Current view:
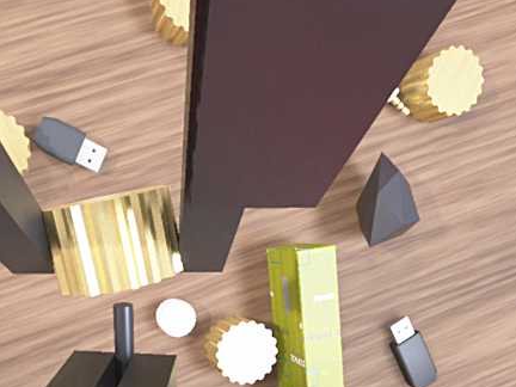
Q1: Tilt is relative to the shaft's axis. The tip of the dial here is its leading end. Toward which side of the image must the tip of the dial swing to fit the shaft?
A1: Left

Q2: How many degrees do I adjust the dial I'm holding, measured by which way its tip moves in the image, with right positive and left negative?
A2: -10.2°
